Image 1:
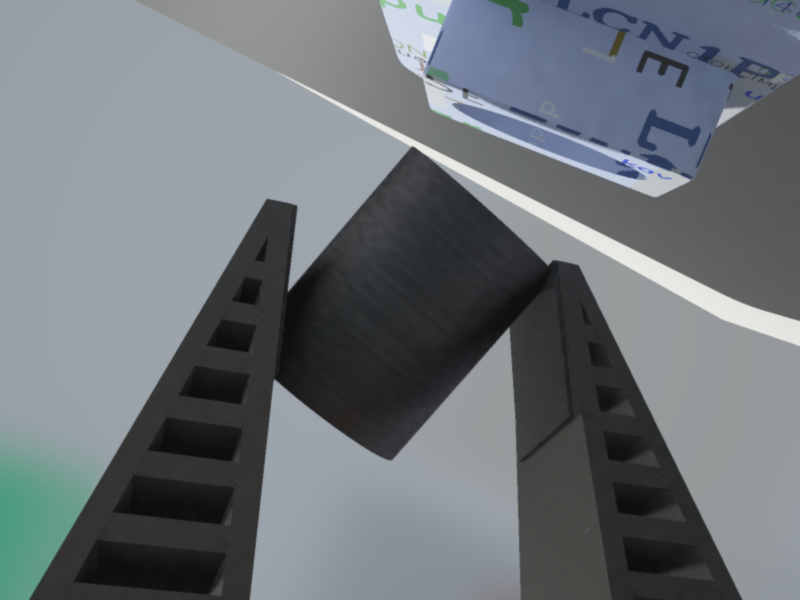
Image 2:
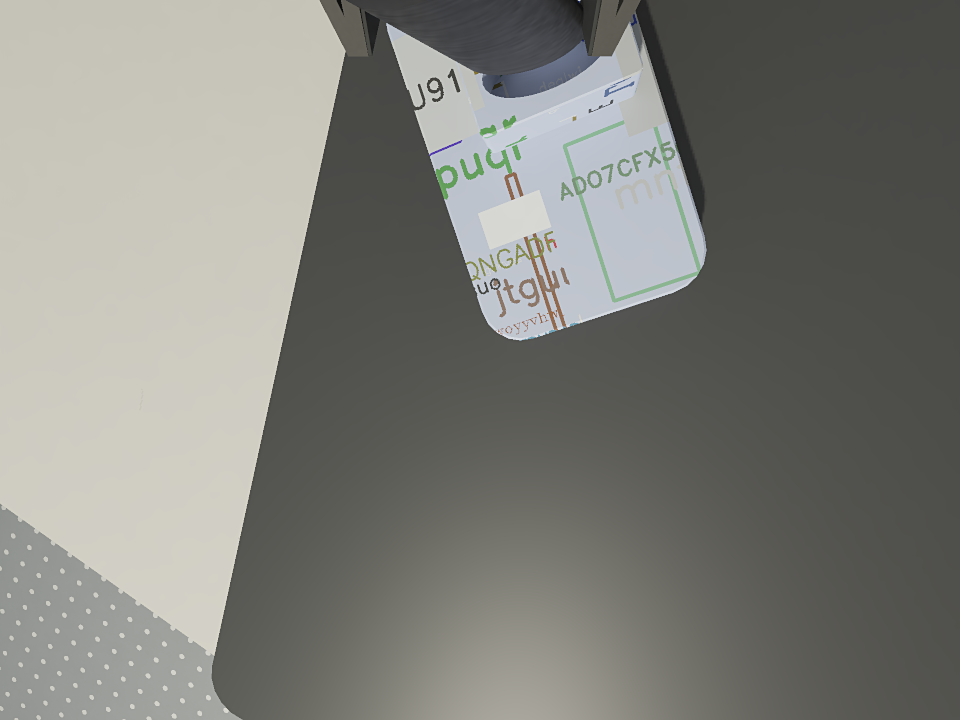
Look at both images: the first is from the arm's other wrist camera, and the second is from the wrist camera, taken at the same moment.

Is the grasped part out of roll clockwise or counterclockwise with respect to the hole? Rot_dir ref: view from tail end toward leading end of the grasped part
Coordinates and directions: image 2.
Clockwise
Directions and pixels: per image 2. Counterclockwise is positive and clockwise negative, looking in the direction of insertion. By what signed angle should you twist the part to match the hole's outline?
+19°
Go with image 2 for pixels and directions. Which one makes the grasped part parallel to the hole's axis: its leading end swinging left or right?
Left
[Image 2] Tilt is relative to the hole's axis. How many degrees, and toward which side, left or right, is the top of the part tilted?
19 degrees, left
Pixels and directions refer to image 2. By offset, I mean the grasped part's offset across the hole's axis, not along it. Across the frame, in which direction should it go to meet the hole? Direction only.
right
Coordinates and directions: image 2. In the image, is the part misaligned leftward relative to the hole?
Yes
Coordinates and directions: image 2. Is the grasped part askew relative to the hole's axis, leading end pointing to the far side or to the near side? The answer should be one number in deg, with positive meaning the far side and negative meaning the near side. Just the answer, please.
3
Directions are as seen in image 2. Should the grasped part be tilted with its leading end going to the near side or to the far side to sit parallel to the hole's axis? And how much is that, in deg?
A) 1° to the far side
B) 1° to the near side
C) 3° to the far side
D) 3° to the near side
D
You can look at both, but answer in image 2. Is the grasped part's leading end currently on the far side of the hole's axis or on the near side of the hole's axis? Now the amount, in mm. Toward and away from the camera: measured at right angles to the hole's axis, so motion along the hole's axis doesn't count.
0.5 mm to the near side
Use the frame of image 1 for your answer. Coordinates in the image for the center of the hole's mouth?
[548, 141]
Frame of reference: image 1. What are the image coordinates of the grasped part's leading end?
[485, 211]
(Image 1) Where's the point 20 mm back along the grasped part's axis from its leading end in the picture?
[396, 314]
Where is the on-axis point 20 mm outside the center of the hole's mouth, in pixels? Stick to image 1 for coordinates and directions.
[496, 269]
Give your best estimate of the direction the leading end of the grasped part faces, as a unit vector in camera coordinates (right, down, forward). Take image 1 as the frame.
[0.65, -0.75, -0.07]
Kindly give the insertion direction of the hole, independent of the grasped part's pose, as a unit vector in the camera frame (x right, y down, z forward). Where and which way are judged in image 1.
[0.37, -0.93, -0.05]
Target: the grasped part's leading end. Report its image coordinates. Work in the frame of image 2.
[519, 38]
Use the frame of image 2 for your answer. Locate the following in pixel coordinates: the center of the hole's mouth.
[545, 57]
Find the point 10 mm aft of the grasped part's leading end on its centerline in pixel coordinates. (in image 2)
[498, 21]
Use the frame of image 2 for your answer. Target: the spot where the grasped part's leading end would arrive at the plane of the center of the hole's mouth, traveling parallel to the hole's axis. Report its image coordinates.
[525, 65]
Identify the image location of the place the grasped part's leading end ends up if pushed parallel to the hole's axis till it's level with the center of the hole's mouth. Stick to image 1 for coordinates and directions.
[519, 130]
